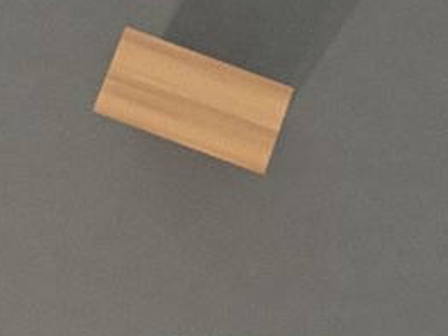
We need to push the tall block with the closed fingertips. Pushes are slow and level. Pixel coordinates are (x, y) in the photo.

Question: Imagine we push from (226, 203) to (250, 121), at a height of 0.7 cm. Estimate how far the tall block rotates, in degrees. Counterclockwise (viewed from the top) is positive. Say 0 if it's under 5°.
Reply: 20
